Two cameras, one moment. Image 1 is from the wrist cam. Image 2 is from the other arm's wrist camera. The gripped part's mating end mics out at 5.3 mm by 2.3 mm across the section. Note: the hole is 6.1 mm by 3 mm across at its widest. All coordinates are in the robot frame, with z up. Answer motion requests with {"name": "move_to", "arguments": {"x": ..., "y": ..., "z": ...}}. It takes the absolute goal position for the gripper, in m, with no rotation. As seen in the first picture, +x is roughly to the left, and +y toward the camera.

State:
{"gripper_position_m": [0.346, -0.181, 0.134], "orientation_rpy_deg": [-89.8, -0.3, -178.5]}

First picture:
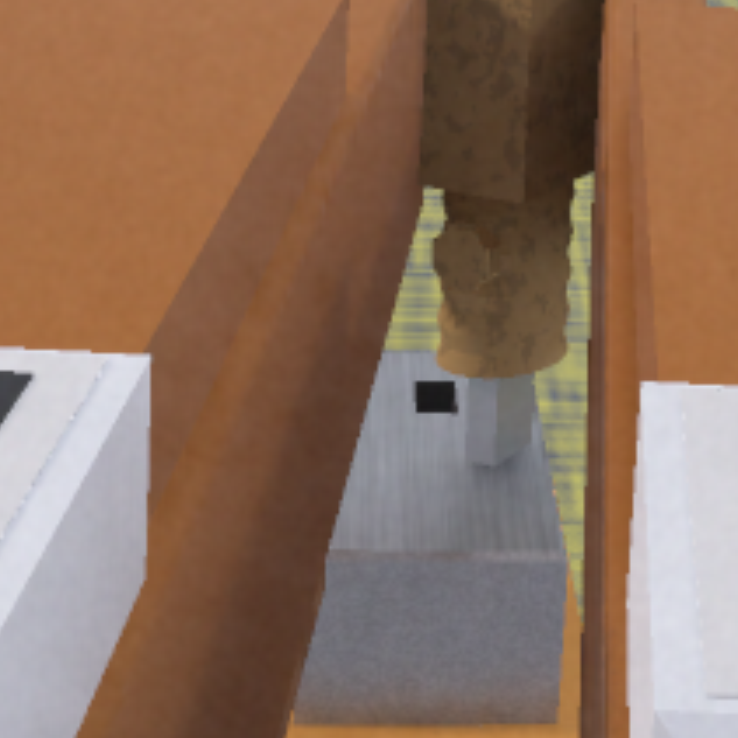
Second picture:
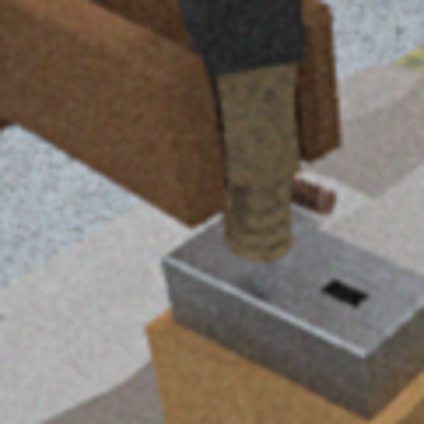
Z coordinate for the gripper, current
0.134 m
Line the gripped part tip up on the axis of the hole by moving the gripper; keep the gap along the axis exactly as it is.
{"name": "move_to", "arguments": {"x": 0.351, "y": -0.191, "z": 0.134}}
